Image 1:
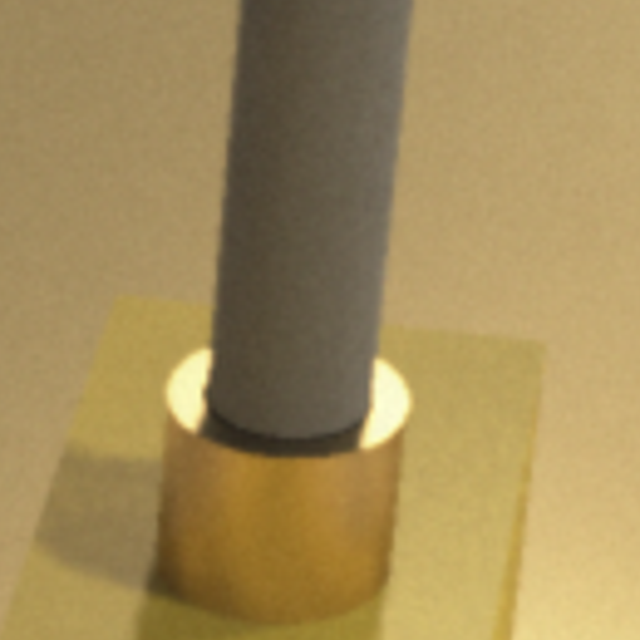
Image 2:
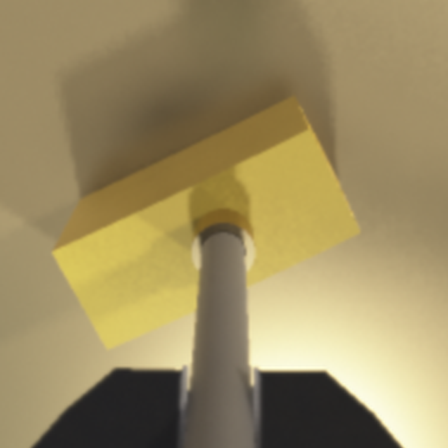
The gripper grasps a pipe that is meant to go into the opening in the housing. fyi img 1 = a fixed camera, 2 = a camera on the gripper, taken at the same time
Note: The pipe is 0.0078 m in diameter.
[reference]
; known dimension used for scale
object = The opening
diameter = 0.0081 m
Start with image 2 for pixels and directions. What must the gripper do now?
It's lined up and straight, so slide it straight in.
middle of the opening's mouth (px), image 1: (288, 396)
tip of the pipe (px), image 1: (290, 393)
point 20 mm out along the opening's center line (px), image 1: (323, 20)
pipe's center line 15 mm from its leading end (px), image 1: (316, 115)
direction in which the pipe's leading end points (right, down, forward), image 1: [-0.16, 0.91, 0.39]
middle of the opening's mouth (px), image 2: (223, 252)
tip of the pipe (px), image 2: (223, 253)
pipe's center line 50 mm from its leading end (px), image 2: (220, 372)
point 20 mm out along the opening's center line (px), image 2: (223, 291)
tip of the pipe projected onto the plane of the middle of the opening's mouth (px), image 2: (223, 253)
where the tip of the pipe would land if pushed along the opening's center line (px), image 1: (289, 396)
